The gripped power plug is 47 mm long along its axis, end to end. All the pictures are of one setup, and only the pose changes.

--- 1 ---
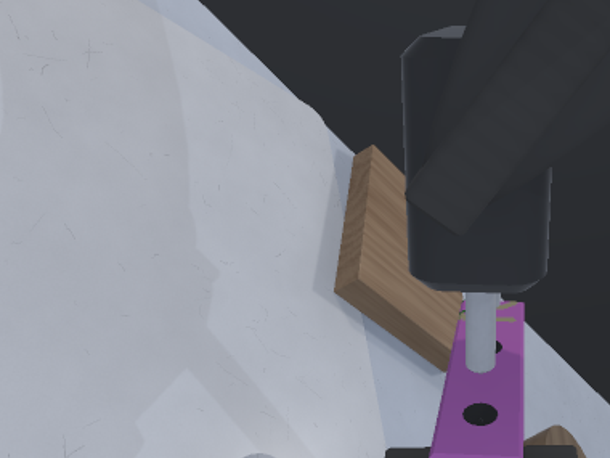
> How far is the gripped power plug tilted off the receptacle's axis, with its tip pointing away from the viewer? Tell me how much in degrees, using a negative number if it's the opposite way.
0
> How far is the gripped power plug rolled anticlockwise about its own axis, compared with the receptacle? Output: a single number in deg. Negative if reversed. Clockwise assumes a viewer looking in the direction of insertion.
0
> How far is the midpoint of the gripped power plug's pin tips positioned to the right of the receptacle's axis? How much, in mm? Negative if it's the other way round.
0.0
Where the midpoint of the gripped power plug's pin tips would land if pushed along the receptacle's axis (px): (484,377)
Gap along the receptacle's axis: 8.3 mm

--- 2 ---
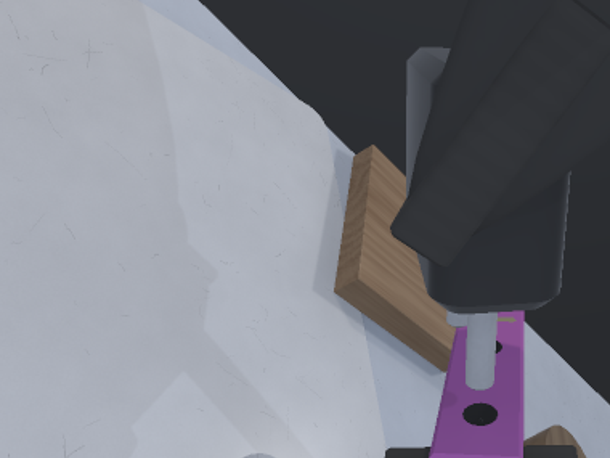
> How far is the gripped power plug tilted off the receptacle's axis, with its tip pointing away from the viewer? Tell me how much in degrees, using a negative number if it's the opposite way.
-1
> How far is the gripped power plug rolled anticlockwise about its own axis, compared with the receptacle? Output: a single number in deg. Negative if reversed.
+15
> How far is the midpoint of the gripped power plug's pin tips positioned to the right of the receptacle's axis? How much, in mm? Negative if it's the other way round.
-2.7
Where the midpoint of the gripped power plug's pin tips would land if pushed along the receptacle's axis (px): (468,375)
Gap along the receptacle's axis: 4.8 mm

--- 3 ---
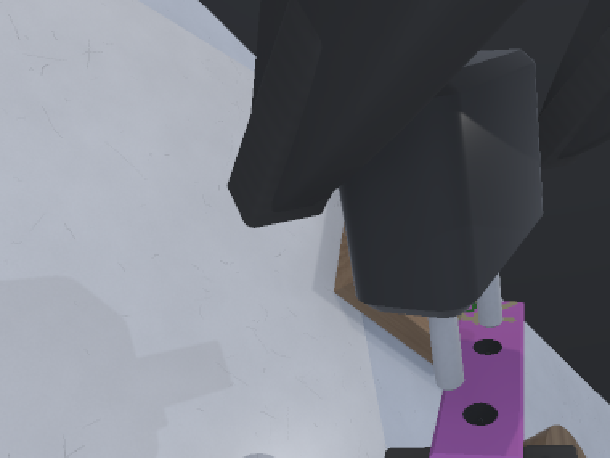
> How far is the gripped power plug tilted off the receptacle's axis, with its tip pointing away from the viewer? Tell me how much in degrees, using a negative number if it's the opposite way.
0
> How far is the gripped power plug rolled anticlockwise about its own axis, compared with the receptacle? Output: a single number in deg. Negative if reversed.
-16
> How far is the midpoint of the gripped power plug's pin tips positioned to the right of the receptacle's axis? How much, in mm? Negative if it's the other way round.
-2.0
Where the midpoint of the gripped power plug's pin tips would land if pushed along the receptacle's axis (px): (472,371)
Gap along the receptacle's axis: 4.0 mm

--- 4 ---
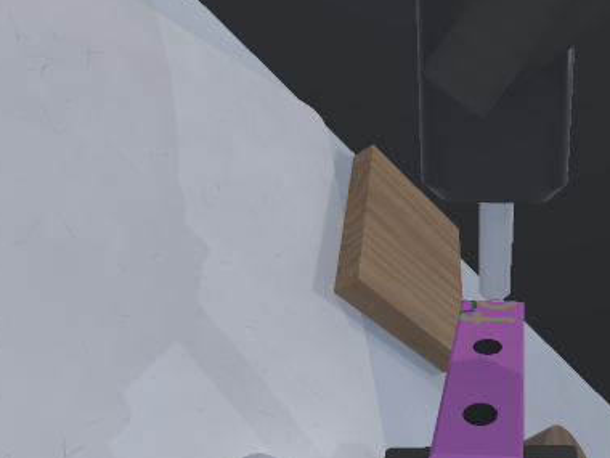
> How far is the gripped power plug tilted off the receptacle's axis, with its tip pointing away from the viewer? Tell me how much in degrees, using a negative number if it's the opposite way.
0
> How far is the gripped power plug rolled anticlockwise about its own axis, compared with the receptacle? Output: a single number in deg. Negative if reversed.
0
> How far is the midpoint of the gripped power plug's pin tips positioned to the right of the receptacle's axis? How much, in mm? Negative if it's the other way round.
+2.0
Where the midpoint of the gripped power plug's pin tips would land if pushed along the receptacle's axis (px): (495,378)
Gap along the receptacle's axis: 20.2 mm

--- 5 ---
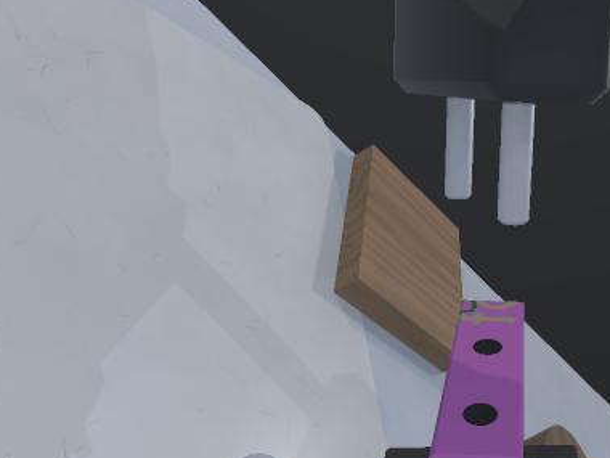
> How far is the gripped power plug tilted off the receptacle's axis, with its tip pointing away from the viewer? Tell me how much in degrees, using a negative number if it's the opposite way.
-7
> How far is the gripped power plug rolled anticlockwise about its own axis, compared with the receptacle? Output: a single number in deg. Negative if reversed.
+30
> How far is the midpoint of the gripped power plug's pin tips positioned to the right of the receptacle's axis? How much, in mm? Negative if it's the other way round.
-0.4
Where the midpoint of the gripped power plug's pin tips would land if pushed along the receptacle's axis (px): (481,377)
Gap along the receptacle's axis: 29.7 mm
